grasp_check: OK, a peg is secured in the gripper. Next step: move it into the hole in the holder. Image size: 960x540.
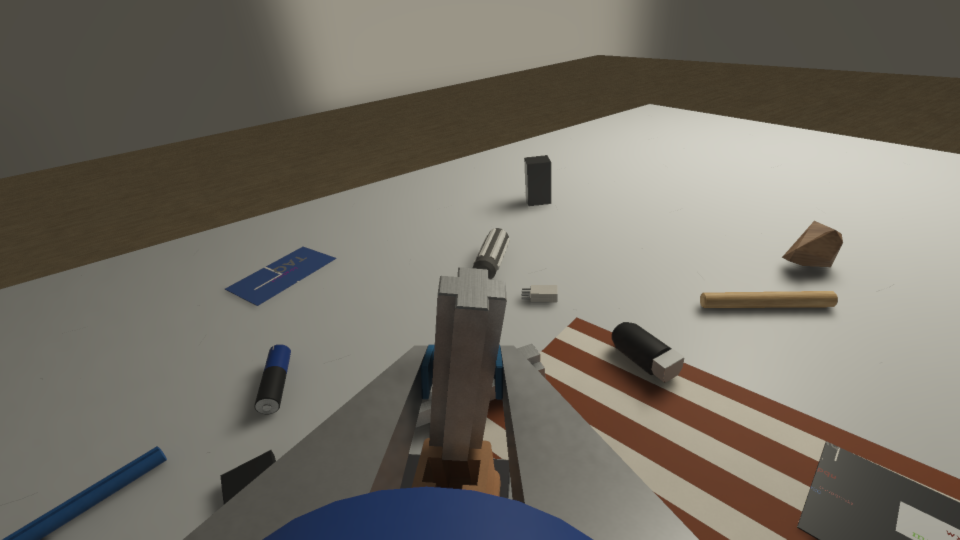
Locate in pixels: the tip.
x=455, y=437
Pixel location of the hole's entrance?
x=451, y=470
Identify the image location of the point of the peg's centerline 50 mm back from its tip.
x=464, y=356
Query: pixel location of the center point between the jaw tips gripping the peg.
x=464, y=358
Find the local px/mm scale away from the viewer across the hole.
2.2
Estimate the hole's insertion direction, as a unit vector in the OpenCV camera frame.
[0.10, 0.84, 0.54]
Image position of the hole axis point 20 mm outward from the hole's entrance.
x=445, y=440
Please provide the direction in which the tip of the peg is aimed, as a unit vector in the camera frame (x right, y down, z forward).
[-0.10, 0.82, 0.56]
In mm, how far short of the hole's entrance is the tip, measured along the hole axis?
4.7 mm
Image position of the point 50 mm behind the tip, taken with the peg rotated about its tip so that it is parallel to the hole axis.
x=438, y=352
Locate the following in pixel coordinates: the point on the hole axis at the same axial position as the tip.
x=450, y=464
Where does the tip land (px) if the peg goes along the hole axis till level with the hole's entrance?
x=457, y=444
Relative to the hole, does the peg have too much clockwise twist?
No.
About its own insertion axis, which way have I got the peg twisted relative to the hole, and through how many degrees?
Counterclockwise, through 7 degrees.
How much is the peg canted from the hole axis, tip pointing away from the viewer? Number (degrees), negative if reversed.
5
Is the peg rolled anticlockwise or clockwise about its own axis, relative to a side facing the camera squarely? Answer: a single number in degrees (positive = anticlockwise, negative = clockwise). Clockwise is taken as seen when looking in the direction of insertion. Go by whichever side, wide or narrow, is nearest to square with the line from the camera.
3
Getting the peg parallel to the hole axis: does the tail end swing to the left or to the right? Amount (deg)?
left, 10°
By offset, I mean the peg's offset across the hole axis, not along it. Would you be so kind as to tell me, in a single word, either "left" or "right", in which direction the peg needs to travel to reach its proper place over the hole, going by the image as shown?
left
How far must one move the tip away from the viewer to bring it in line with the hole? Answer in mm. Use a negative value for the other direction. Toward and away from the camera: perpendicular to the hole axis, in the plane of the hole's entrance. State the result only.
-11.9
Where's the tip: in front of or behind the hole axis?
behind
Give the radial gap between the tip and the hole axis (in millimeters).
12.7 mm
